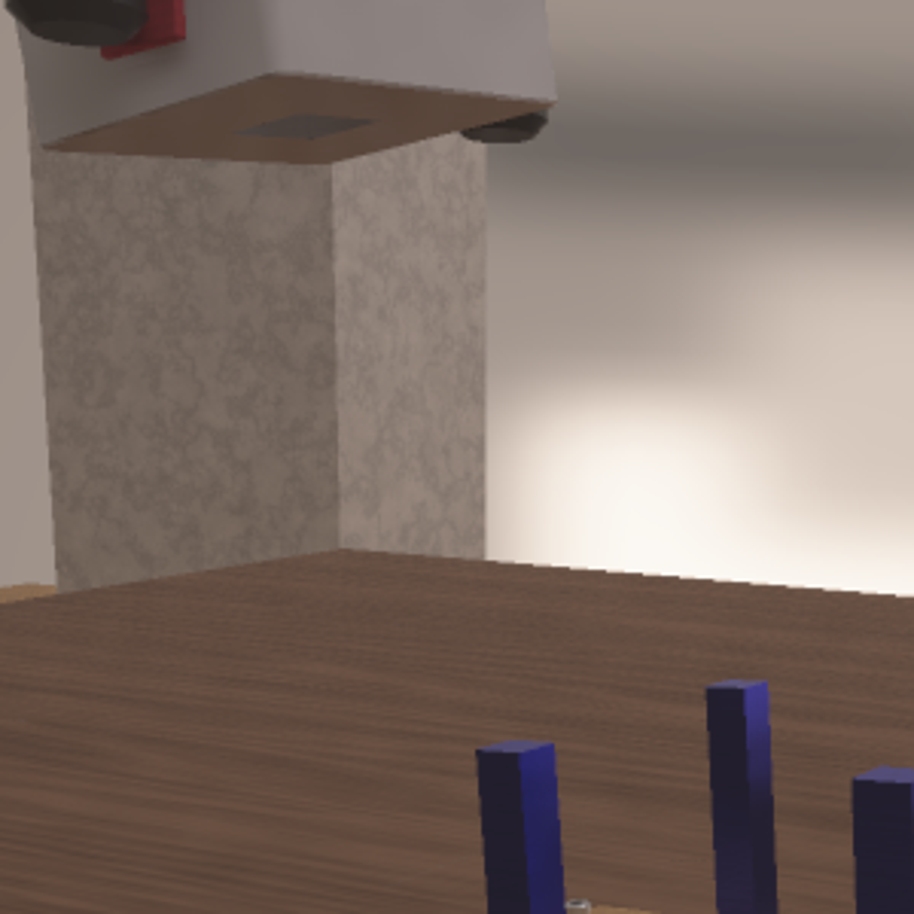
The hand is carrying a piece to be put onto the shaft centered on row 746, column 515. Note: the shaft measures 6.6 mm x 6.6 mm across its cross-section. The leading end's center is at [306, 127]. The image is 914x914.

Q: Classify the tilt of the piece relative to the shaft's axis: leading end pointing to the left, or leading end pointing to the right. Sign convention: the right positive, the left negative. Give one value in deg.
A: 4
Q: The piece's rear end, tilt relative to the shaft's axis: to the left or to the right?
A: left
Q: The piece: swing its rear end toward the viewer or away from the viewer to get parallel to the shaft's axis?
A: away
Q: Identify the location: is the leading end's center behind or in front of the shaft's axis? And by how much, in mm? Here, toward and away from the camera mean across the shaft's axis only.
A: 22.0 mm in front
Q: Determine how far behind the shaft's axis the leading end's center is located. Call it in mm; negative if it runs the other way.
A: -22.0
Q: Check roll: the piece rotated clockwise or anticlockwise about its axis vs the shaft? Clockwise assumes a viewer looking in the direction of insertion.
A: clockwise
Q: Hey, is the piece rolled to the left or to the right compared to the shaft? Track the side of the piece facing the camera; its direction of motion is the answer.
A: left
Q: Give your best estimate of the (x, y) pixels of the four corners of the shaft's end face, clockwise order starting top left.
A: [475, 749], [511, 739], [554, 742], [519, 753]
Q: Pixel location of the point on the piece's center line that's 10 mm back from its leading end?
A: [287, 15]
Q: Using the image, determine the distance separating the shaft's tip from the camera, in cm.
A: 18.9 cm
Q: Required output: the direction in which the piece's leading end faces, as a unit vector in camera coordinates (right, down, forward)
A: [0.11, 0.97, 0.22]
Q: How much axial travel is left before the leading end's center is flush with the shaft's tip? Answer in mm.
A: 65.6 mm
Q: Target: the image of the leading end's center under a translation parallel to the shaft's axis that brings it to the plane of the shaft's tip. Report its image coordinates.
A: [366, 795]
